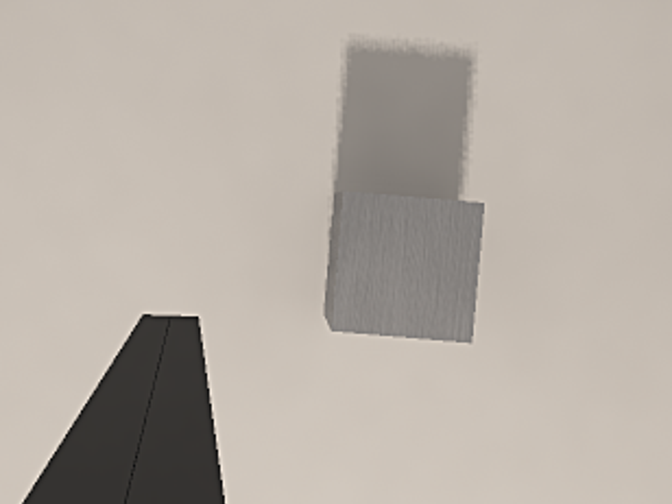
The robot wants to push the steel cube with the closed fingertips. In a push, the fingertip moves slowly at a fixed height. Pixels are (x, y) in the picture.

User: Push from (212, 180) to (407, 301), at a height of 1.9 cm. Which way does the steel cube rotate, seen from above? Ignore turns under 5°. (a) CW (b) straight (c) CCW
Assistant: c
